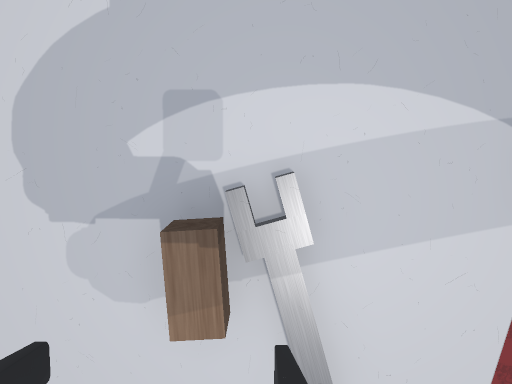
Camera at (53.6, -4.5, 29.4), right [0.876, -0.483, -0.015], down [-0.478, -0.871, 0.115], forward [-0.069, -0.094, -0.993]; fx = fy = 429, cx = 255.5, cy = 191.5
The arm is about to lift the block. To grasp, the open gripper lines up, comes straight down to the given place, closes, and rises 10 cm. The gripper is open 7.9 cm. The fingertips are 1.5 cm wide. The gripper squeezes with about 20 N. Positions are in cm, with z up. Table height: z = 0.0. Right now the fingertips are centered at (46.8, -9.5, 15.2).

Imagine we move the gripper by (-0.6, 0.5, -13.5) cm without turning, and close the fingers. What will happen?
It's held firmly, and lifts cleanly.
